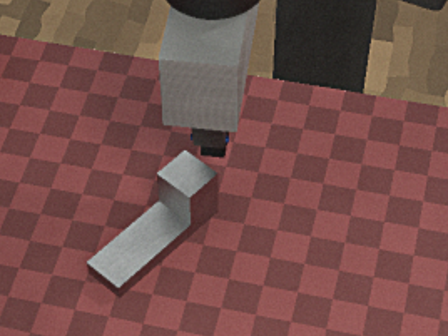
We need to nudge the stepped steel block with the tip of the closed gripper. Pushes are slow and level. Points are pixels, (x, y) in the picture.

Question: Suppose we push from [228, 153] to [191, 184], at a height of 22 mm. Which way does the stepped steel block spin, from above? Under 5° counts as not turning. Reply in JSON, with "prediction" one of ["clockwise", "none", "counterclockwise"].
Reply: {"prediction": "none"}
